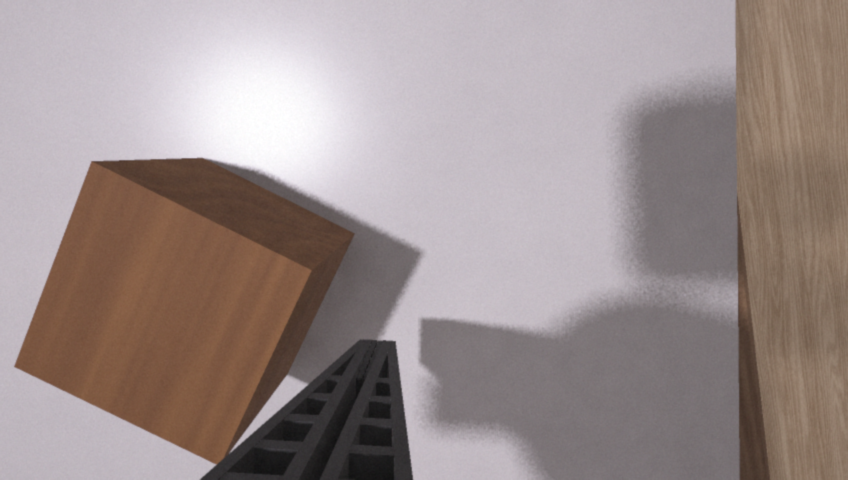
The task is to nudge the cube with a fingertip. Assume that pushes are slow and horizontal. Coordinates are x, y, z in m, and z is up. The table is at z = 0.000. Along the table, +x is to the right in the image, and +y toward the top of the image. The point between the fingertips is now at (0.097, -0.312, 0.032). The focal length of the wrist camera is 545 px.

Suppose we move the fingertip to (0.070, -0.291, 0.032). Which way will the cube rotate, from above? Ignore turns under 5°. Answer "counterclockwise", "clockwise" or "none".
counterclockwise

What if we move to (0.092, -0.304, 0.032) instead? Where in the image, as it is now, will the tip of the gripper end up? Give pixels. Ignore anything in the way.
(356, 335)

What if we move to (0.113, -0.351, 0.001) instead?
(443, 444)
